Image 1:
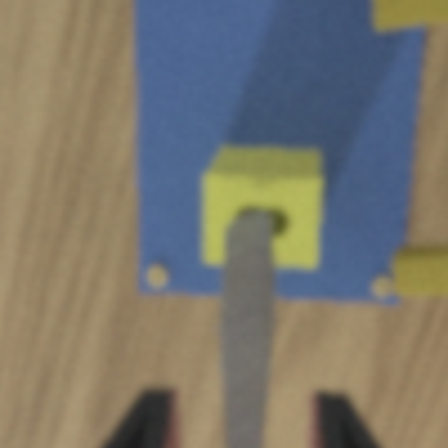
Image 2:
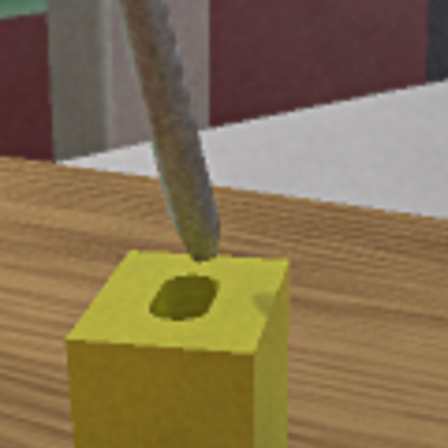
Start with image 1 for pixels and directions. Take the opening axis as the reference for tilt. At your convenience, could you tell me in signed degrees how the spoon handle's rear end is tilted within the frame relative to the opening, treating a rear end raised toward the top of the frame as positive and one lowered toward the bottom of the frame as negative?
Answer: -12°
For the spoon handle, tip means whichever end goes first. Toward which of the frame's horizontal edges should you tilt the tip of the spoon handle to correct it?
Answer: Toward the bottom edge
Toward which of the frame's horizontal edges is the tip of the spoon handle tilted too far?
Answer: Toward the top edge
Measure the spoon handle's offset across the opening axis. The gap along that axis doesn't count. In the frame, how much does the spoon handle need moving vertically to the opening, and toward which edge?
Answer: 2 mm, toward the bottom edge
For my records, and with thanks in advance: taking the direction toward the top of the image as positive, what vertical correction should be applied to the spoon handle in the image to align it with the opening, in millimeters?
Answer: -2 mm
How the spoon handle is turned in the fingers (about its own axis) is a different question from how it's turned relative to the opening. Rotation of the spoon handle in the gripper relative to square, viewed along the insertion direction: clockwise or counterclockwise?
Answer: Counterclockwise
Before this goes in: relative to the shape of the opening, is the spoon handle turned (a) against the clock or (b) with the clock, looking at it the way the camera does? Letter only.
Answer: a
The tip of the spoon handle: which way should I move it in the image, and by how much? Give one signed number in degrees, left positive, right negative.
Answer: -2°
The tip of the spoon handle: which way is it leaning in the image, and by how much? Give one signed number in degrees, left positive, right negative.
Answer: 2°
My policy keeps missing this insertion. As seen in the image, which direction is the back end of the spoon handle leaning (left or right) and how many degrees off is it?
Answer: Right, 2 degrees
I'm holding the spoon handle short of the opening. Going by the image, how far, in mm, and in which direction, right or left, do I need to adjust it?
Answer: 3 mm, right
